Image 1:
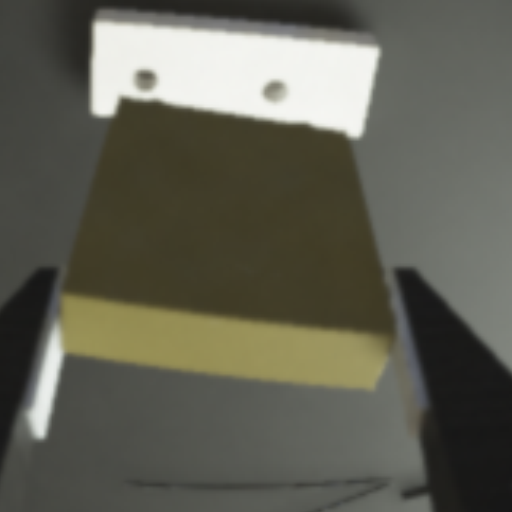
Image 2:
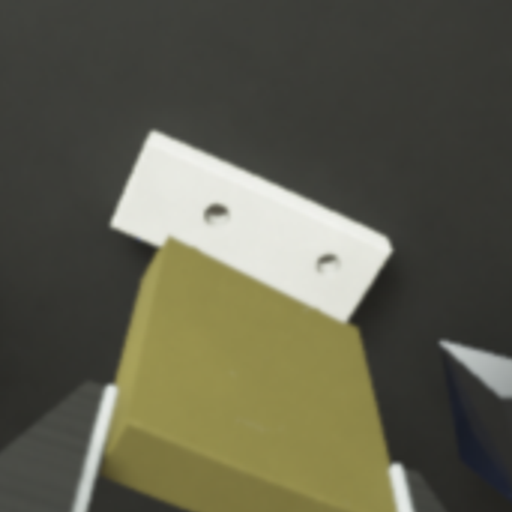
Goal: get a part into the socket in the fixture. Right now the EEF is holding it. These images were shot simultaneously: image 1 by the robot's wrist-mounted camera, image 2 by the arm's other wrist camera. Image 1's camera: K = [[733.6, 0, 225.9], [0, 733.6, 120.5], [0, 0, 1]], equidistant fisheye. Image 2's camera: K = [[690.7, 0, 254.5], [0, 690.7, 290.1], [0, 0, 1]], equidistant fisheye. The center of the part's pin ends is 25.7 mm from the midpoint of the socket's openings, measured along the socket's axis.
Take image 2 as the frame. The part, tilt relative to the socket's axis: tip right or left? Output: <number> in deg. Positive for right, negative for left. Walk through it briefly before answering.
Tip at (252,287)
50 mm back along its center line: (253,409)
If it were straight, that would be at (251,407)
The difference has a component of 2.1 px right
At about 4.94 px/mm, that's 2.1 / 4.94 = 0.4 mm
Its back end leans asin(0.4 / 50) = 0° that way
So: 0
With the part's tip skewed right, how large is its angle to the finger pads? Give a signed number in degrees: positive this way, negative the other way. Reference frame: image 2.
-1
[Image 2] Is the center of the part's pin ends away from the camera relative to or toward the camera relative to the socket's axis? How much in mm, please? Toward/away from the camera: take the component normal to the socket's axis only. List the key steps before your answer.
Image 2: tip at (252,287), socket at (273,240)
Image 1: tip at (229,120), socket at (210,86)
Let g be the gap along the axis, d the offset away from image 2's camera, and s the offset to the right in image 2
s ≈ -6.2 mm
In image 2 it looks 11.9 mm out along the axis: 0.43 g + 0.9 d + 0.03 s = 11.9
In image 1 it looks 8.3 mm out along the axis: 0.45 g - 0.81 d + 0.37 s = 8.3
Solving: g = 25.7 mm, d = 1.2 mm
So: away, 1.2 mm
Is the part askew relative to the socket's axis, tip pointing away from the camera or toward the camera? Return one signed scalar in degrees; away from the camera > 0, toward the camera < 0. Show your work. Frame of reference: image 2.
Tip at (252,287)
50 mm back along its center line: (253,409)
If it were straight, that would be at (251,407)
The difference has a component of 2.0 px away from the camera
At about 3.81 px/mm, that's 2.0 / 3.81 = 0.5 mm
Its back end leans asin(0.5 / 50) = 1° that way, so its tip points toward the camera
So: -1
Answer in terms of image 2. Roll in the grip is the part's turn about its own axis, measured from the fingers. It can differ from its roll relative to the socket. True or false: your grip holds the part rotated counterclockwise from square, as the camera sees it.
False
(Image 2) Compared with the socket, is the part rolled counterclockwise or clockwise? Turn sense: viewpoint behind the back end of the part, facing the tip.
clockwise
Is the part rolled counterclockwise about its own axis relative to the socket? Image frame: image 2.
no
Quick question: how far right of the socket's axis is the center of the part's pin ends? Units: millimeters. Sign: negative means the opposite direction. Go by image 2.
-6.2
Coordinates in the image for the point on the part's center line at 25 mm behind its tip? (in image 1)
(228,175)
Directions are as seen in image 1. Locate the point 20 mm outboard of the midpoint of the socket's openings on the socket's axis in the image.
(208,121)
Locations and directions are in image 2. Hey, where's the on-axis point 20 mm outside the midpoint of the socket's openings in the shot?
(275,272)
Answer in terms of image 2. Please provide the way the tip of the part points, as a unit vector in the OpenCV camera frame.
[-0.01, -0.50, 0.87]
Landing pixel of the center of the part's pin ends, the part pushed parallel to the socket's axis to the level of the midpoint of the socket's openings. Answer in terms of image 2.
(252,244)
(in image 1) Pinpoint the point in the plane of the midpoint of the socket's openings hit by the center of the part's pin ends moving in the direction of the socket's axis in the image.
(229,75)
